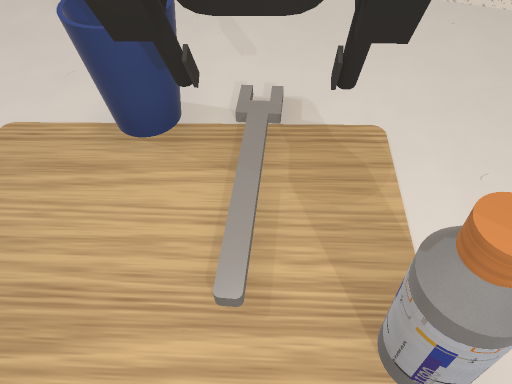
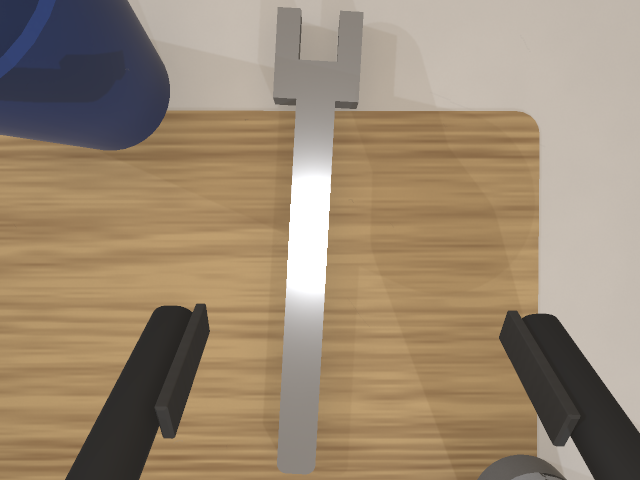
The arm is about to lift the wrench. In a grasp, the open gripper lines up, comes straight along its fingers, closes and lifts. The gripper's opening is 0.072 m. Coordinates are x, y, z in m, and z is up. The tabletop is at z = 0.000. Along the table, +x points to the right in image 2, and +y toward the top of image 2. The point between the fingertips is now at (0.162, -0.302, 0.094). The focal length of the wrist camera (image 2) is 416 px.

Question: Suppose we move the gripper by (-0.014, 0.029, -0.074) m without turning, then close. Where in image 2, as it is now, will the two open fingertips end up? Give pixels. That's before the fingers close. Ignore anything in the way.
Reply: (220, 213) and (391, 217)

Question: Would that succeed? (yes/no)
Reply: no

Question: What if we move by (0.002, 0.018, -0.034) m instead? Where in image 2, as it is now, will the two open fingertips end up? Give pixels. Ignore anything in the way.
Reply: (240, 241) and (461, 246)

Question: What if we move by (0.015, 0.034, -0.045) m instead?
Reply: (285, 194) and (489, 198)

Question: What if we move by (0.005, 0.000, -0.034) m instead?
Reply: (251, 295) and (471, 300)

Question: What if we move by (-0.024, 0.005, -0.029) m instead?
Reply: (155, 283) and (386, 288)
